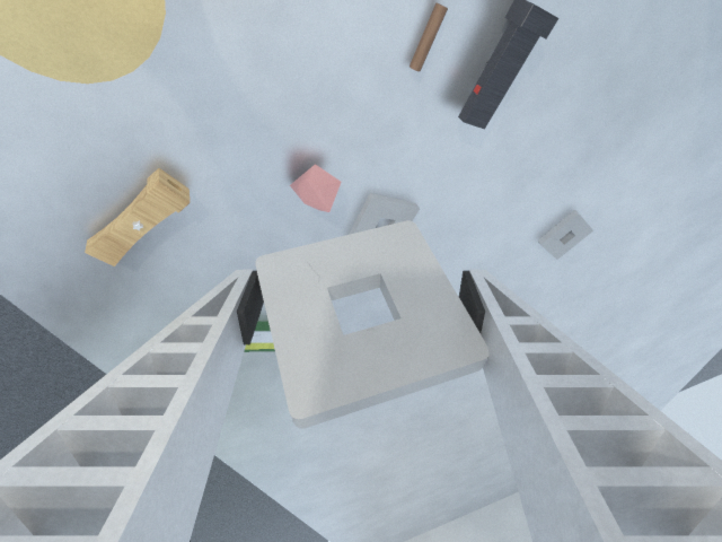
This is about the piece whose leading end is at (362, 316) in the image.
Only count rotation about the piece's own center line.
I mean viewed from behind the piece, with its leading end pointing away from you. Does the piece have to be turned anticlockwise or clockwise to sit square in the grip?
clockwise
